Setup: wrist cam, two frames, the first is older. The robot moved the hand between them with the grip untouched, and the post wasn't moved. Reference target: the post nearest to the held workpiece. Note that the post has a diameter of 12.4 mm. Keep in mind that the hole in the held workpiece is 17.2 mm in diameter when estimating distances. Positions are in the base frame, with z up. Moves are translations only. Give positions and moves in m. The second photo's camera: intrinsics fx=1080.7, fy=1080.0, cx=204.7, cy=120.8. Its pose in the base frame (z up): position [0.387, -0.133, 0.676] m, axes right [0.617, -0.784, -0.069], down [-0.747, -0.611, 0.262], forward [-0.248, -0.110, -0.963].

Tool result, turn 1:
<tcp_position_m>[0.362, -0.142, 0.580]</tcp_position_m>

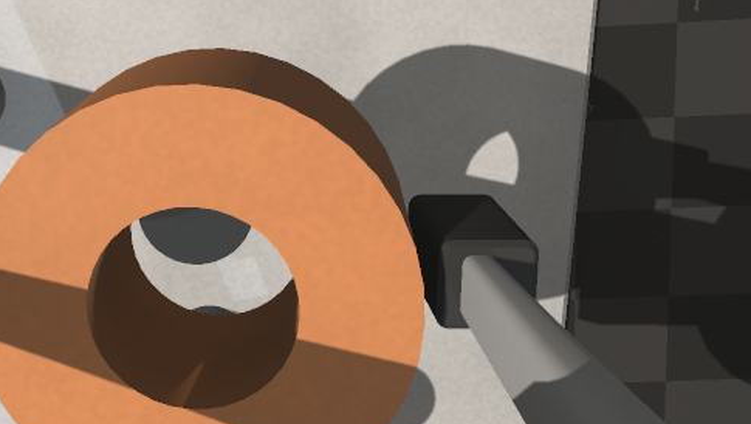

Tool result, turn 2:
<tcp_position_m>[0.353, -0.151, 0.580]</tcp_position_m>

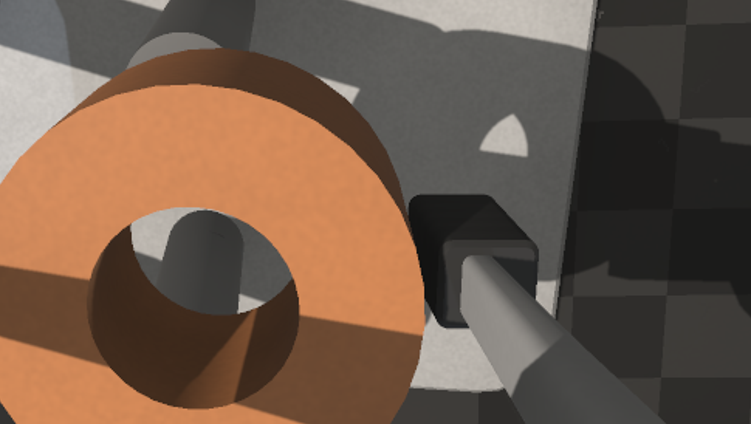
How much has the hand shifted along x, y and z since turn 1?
[-0.009, -0.009, 0.000]
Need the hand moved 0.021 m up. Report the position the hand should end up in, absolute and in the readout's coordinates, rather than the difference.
[0.353, -0.151, 0.601]
